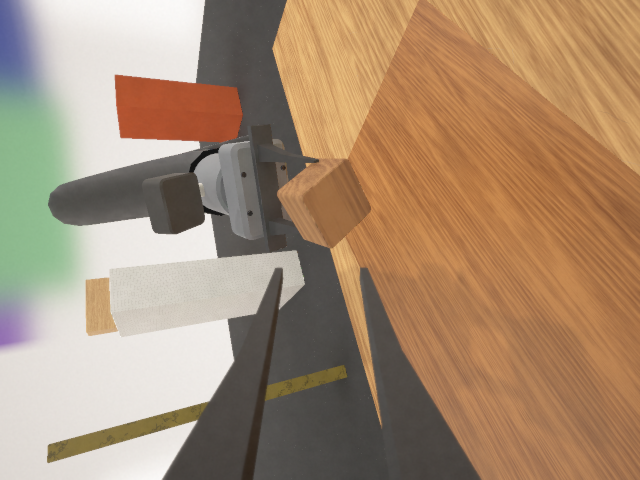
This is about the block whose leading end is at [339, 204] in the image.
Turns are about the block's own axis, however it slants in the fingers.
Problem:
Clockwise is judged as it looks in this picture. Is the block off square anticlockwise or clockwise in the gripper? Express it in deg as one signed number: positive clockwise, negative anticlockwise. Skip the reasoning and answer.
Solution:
-25
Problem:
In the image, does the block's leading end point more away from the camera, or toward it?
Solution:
Toward
